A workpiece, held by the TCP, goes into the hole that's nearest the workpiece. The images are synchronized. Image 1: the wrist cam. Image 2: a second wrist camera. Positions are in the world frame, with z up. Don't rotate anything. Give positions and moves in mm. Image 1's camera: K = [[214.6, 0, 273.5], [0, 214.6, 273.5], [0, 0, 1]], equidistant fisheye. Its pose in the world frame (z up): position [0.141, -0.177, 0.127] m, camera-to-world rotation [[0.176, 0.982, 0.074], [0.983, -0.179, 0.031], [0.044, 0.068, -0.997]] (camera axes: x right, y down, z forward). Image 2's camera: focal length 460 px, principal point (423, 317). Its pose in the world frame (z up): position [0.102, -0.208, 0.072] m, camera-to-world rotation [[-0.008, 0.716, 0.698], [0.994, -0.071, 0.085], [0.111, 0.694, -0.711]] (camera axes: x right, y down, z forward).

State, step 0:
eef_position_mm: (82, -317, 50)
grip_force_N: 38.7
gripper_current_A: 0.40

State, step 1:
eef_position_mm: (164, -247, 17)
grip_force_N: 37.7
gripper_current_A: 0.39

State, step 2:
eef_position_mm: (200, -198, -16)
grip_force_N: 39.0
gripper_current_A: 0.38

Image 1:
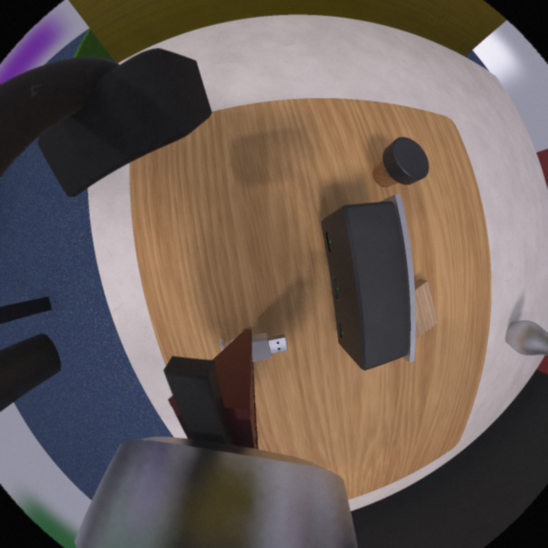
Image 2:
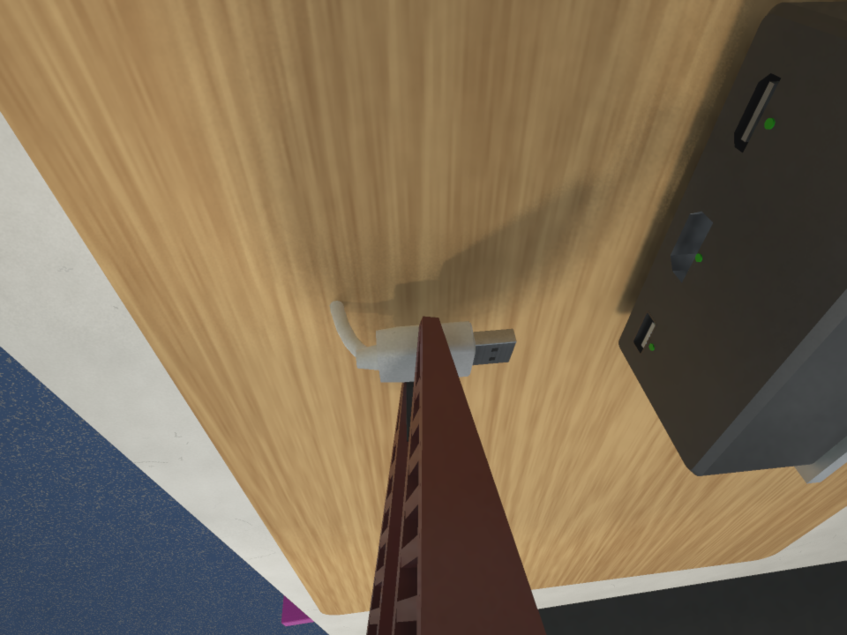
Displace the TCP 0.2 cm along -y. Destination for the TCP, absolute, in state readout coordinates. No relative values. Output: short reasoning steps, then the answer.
Now at (200, -198, -16)
Move by (0, -2, 0)
x: 200 + 0 = 200
y: -198 - 2 = -200
z: -16 + 0 = -16
Answer: (200, -200, -16)
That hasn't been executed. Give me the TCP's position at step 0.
(82, -317, 50)
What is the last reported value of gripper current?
0.38 A
